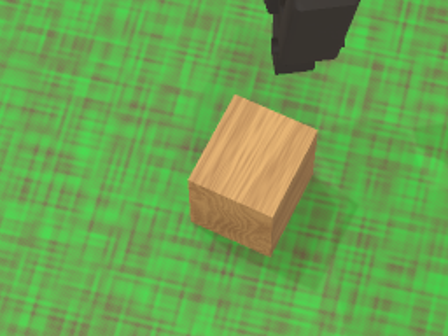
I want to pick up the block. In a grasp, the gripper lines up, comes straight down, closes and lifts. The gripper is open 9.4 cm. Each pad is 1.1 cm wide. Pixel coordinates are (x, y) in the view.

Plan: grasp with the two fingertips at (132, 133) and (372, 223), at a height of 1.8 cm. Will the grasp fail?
No
